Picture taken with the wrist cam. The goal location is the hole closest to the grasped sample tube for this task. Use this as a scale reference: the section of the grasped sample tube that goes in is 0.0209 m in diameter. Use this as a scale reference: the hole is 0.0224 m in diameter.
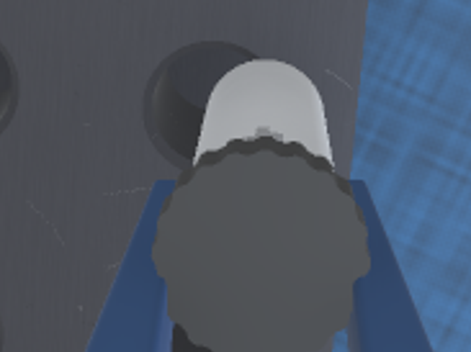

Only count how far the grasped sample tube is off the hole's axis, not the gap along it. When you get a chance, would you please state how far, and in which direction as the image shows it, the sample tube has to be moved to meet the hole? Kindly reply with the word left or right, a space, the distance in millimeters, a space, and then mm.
left 9.5 mm

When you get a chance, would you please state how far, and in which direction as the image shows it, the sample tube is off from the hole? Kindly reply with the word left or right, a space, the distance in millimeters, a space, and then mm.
right 9.5 mm

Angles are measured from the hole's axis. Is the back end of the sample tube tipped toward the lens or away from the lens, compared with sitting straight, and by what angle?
Toward the lens, 6°

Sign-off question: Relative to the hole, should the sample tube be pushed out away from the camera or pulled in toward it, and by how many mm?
Out away from the camera, 1.1 mm

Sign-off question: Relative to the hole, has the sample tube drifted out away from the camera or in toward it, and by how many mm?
In toward the camera, 1.1 mm
